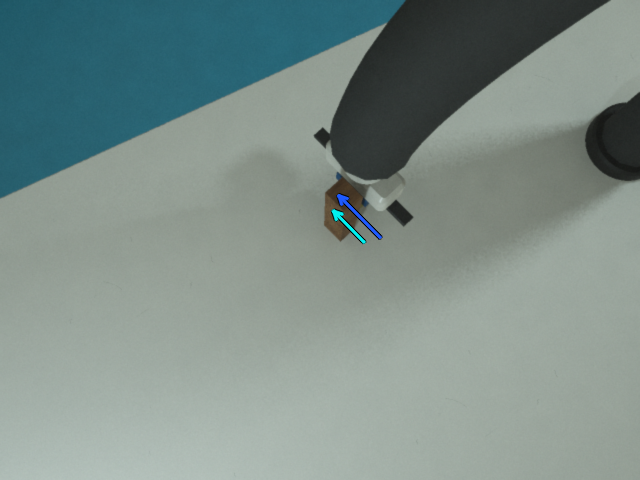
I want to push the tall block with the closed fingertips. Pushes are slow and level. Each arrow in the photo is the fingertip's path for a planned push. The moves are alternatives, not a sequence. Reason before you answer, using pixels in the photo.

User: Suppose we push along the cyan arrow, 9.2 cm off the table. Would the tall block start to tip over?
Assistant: Center of mass: (341, 212)
Path: (363, 241) to (333, 211)
The push is 9.2 cm up, and the edge of the base is 1.5 cm past the center of mass.
Tipping takes table friction over about 0.2, and most tables have more.
Answer: Yes

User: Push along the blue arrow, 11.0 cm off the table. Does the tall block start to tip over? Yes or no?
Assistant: Center of mass: (341, 212)
Path: (380, 237) to (338, 195)
The push is 11.0 cm up, and the edge of the base is 1.3 cm past the center of mass.
Tipping takes table friction over about 0.1, and most tables have more.
Answer: Yes
